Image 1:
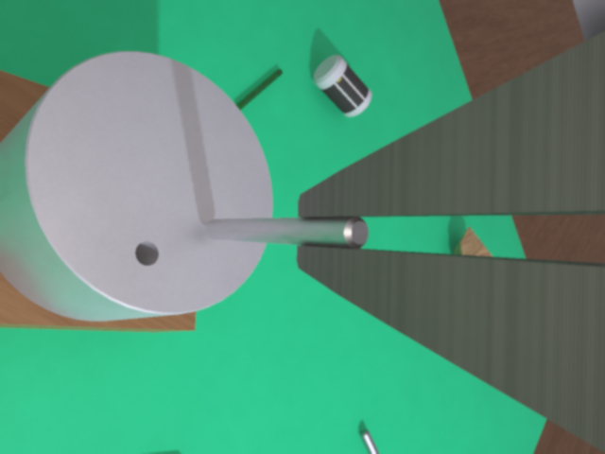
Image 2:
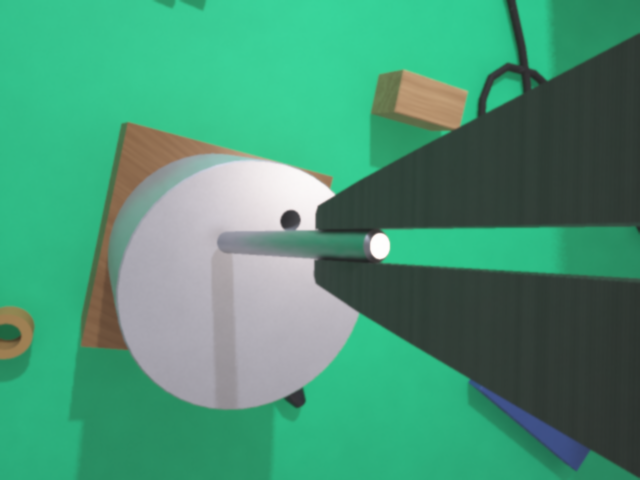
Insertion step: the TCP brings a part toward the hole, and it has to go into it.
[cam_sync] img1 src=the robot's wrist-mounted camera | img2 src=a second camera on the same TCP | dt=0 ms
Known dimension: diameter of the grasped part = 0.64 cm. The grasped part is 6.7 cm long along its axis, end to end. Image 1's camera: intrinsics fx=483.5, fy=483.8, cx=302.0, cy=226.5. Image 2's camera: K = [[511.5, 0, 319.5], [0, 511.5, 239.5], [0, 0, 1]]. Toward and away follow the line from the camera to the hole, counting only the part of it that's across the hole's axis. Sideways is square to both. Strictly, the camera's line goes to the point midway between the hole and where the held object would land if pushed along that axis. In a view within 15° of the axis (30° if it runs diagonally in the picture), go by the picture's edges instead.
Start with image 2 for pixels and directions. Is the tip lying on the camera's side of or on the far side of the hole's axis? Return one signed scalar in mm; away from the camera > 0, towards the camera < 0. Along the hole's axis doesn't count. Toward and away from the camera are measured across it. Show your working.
Image 2: tip at (225, 242), hole at (290, 220)
Image 1: tip at (214, 229), hole at (147, 253)
Let g be the gap along the axis, d the offset away from image 2's camera, and s the offset downward in image 2
s ≈ 15.2 mm
In image 2 it looks -14.9 mm out along the axis: 0.39 g + 0.91 d - 0.11 s = -14.9
In image 1 it looks 20.9 mm out along the axis: 0.47 g - 0.68 d + 0.56 s = 20.9
Solving: g = 3.3 mm, d = -15.9 mm
=> -15.9

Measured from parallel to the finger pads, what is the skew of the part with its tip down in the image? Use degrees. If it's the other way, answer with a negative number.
0

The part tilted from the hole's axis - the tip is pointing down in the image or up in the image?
down

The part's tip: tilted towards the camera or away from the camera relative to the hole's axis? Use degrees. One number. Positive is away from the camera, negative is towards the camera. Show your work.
Tip at (225, 242)
50 mm back along its center line: (325, 244)
If it were straight, that would be at (287, 288)
The difference has a component of 15.9 px away from the camera
At about 4.26 px/mm, that's 15.9 / 4.26 = 3.7 mm
Its rear end leans asin(3.7 / 50) = 4° that way, so its tip points towards the camera
=> -4
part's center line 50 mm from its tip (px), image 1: (308, 231)
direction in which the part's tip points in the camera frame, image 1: [-0.57, -0.01, 0.82]
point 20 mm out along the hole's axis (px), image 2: (316, 231)
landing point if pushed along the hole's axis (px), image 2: (223, 240)
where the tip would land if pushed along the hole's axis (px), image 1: (208, 230)

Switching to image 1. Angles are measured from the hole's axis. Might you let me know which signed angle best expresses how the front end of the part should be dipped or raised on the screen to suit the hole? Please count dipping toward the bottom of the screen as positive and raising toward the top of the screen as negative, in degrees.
+8°

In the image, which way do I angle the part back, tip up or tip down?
Tip down
